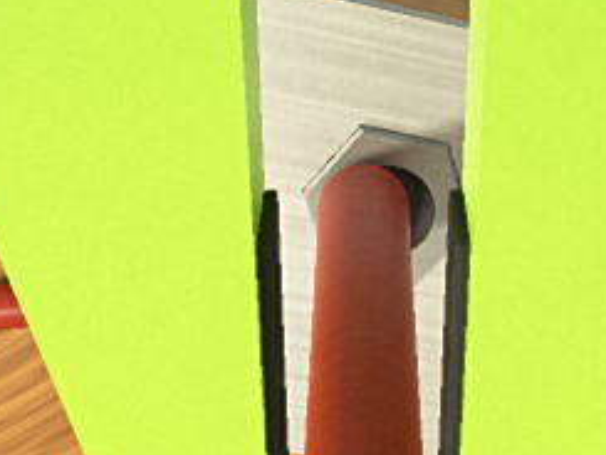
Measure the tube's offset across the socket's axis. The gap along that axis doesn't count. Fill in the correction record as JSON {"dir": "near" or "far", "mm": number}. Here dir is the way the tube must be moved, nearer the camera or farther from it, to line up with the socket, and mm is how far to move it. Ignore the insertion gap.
{"dir": "far", "mm": 1.1}
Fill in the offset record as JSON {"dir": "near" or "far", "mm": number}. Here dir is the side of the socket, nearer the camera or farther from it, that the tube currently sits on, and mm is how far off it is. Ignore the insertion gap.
{"dir": "near", "mm": 1.1}
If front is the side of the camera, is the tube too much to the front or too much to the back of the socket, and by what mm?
Too much to the front, 1.1 mm.
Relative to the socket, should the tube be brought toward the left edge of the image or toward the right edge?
It should be brought toward the right edge.
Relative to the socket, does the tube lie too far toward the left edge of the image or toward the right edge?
It lies too far toward the left edge.
